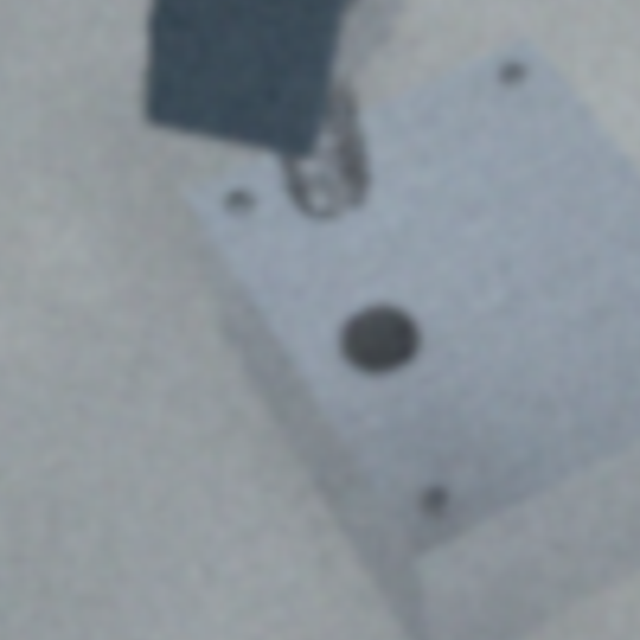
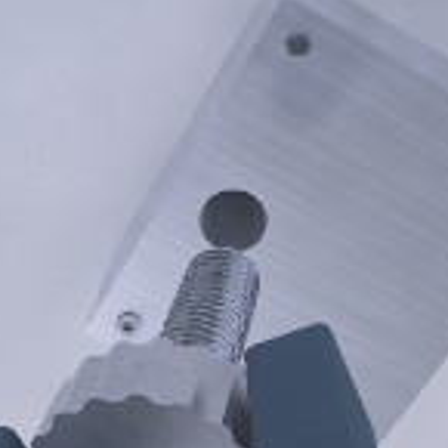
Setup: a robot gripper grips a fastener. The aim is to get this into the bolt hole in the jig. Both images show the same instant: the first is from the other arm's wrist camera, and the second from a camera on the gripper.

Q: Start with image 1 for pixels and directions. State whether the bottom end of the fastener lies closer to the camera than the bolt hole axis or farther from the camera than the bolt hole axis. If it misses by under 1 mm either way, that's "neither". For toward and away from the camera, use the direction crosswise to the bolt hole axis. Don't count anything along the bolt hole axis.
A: farther

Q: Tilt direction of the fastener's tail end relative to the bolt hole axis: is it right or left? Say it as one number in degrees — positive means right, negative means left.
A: -1.7
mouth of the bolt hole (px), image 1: (379, 339)
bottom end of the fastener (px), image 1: (329, 186)
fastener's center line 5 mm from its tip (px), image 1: (324, 162)
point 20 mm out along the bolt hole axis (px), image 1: (365, 244)
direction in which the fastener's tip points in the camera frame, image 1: [0.04, 0.50, 0.86]
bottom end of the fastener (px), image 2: (222, 279)
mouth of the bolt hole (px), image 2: (233, 221)
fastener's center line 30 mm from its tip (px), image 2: (177, 411)
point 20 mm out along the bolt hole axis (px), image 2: (227, 275)
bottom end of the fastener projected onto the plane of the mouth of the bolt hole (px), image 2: (231, 198)
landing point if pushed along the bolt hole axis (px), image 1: (353, 328)
